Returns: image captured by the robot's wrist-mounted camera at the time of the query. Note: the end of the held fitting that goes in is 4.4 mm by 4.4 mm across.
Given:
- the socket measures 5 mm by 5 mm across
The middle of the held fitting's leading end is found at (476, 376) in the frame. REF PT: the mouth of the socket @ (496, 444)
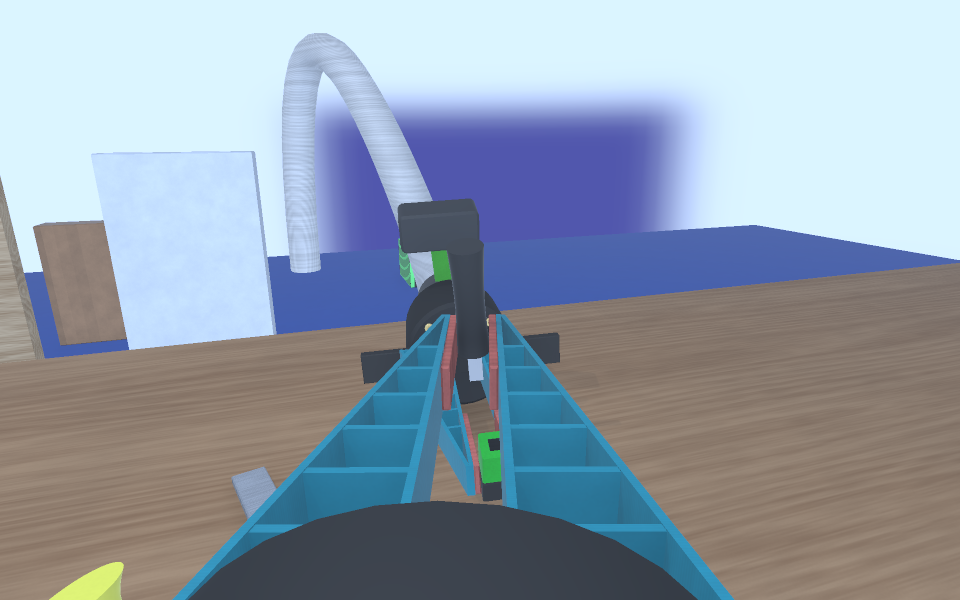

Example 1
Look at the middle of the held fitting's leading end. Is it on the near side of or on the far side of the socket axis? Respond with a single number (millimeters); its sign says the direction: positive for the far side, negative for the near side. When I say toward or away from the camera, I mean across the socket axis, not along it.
+7.9

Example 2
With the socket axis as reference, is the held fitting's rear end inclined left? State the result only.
Yes

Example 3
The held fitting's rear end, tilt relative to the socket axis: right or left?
Left

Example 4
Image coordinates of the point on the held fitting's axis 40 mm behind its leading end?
(467, 271)

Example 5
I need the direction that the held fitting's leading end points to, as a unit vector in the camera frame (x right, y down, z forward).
[0.06, 0.82, 0.57]

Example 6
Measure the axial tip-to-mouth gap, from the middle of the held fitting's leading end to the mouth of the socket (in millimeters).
23.8 mm

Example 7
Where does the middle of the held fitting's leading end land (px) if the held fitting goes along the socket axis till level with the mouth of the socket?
(477, 426)

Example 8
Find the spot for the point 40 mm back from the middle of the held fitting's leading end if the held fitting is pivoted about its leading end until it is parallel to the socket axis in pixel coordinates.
(473, 271)
